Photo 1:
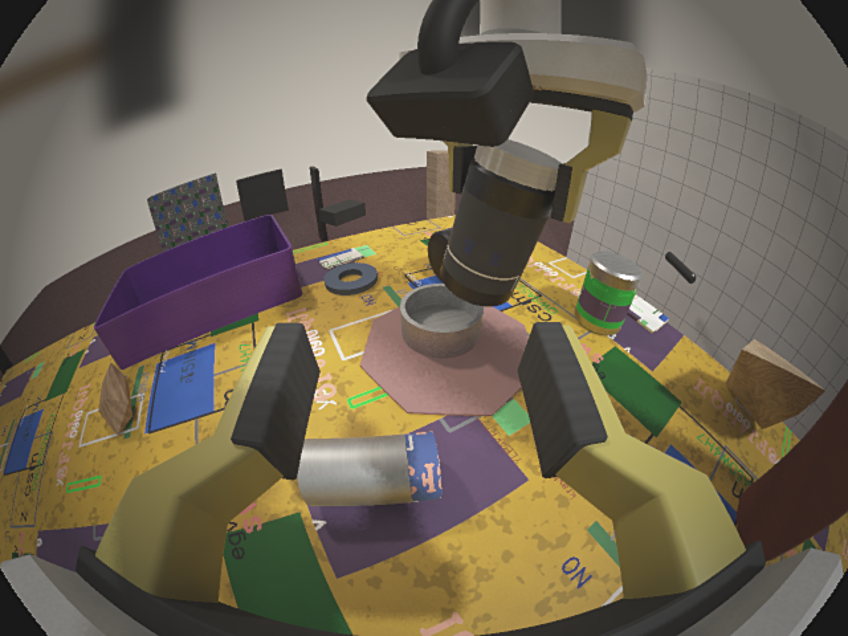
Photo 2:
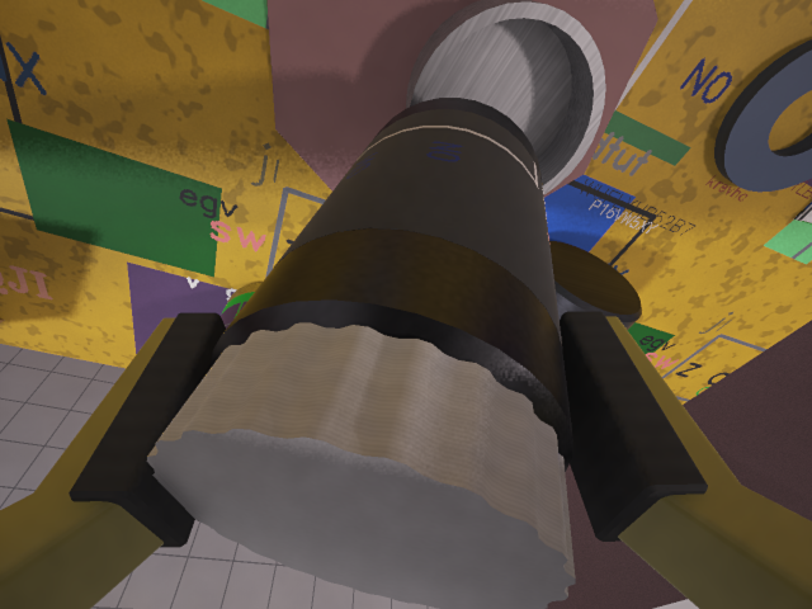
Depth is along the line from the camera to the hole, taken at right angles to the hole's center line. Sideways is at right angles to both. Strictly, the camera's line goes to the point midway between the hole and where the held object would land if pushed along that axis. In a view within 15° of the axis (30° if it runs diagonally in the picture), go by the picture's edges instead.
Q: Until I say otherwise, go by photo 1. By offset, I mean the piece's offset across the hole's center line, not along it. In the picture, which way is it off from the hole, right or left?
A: right

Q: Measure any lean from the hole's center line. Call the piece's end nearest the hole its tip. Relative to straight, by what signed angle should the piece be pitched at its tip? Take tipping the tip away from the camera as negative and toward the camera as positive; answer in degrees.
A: +7°

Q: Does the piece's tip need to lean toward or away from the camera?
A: It needs to lean toward the camera.

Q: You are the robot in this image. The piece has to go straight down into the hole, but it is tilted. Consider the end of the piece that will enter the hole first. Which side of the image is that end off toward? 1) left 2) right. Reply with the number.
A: 1

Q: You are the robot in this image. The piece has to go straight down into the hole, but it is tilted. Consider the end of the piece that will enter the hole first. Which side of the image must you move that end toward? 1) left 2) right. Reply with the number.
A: 2
